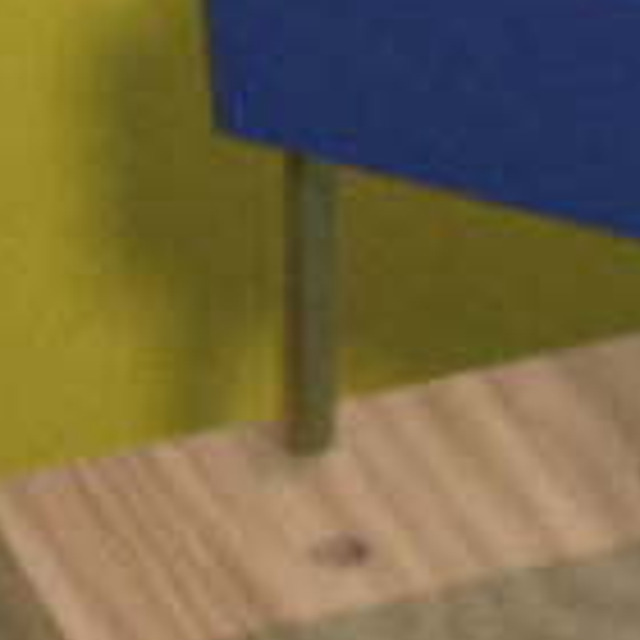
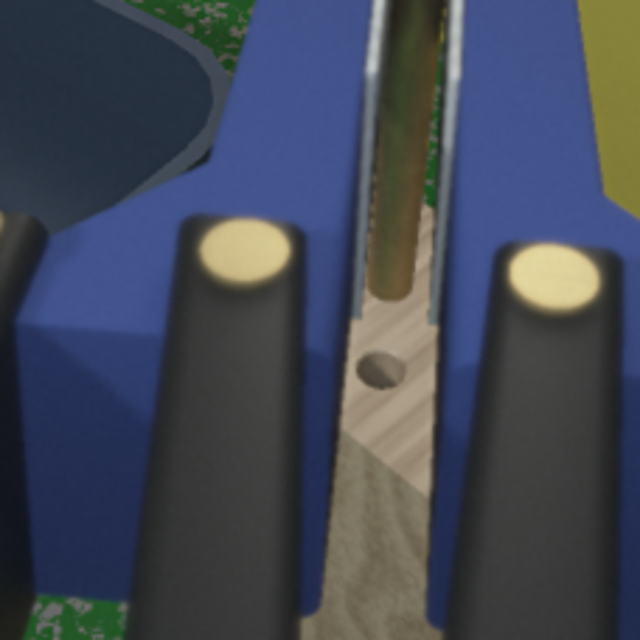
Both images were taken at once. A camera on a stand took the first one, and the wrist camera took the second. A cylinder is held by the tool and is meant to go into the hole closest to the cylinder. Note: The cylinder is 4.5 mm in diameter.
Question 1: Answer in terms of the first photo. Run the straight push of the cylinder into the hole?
Not yet. Tilt the cylinder's rear end 3 deg left, pivoting on its bottom. Move the cylinder 2 mm right and 1 mm closer to the camera. Then guide it straight in.
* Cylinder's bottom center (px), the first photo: [306, 441]
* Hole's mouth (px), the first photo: [339, 550]
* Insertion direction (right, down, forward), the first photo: [-0.04, 0.89, 0.45]
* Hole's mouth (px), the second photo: [381, 368]
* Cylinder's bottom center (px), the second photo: [389, 284]
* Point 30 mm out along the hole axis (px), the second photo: [400, 131]
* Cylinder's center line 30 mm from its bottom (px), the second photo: [413, 44]
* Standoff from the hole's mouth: 9 mm
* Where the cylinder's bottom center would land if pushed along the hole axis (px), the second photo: [384, 349]
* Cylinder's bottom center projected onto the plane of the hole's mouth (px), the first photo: [311, 542]
